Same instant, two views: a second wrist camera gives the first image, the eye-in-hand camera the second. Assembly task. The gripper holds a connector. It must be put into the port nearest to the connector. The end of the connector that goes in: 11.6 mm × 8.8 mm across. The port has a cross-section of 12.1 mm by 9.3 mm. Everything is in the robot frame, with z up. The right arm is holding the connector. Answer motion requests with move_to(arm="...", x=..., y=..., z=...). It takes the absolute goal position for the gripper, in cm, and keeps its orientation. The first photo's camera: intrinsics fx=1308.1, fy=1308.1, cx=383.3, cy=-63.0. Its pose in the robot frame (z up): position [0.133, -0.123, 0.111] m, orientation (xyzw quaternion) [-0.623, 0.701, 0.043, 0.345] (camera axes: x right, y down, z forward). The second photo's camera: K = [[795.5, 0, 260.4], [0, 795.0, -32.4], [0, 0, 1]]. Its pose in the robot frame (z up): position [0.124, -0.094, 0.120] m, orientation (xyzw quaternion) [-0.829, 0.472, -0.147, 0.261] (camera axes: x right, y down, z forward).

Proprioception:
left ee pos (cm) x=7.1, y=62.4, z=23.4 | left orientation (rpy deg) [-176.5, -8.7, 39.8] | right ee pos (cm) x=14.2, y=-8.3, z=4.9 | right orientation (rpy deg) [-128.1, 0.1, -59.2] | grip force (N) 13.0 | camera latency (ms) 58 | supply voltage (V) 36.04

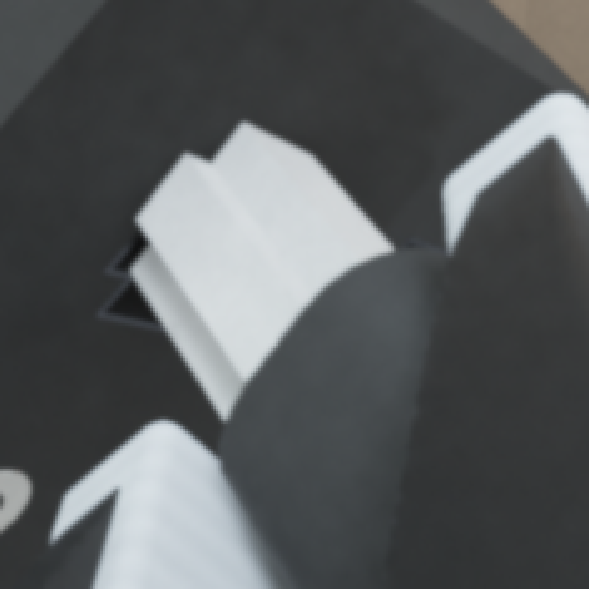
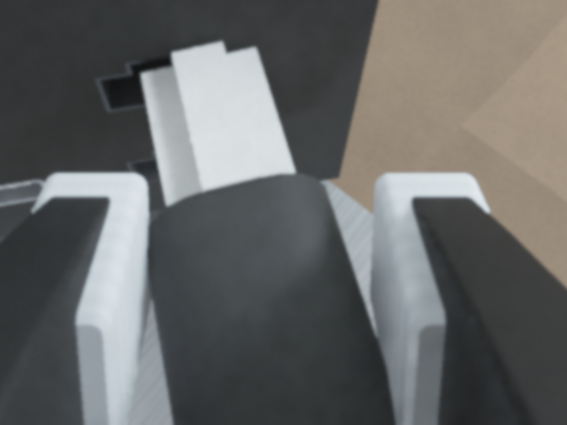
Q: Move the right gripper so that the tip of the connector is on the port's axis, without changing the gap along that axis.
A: move_to(arm="right", x=13.9, y=-8.0, z=4.7)
